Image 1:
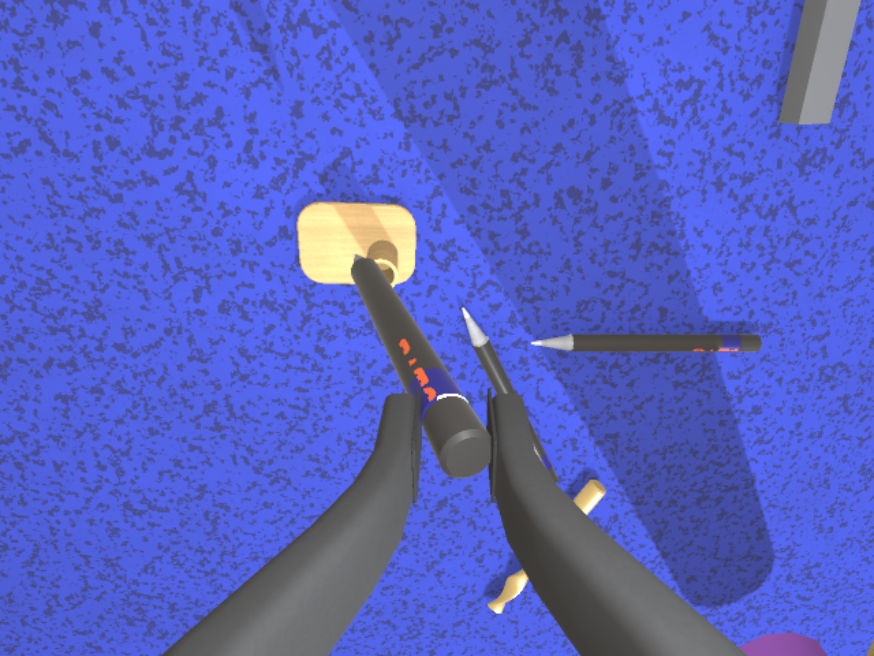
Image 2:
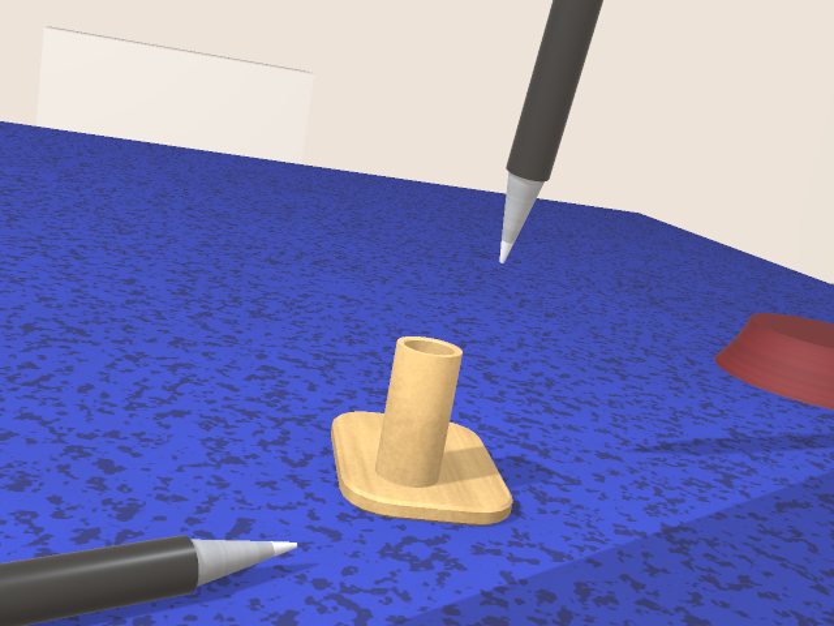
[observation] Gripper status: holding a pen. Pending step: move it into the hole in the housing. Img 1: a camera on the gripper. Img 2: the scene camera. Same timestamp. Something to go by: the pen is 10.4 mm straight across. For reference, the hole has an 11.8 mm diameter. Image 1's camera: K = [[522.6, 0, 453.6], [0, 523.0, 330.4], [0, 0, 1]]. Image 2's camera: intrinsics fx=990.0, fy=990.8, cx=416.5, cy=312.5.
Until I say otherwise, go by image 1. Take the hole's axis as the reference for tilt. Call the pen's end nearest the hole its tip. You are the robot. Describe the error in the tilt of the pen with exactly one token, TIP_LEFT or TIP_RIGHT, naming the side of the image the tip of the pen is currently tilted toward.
TIP_LEFT

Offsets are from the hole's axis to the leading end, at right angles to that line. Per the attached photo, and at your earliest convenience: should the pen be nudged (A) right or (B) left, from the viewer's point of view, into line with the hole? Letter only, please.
A

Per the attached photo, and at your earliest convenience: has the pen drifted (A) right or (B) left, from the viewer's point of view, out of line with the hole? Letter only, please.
B

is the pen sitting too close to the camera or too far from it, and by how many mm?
too close to the camera, 13.8 mm

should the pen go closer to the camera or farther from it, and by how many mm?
farther from the camera, 13.8 mm

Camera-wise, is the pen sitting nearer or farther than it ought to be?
nearer

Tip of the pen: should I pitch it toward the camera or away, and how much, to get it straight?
Toward, 4°
